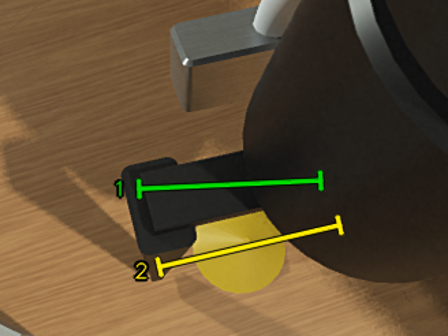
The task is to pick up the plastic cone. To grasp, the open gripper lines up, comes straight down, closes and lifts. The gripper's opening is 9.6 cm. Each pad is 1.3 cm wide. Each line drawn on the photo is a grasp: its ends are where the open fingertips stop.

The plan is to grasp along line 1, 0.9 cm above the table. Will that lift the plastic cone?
No.
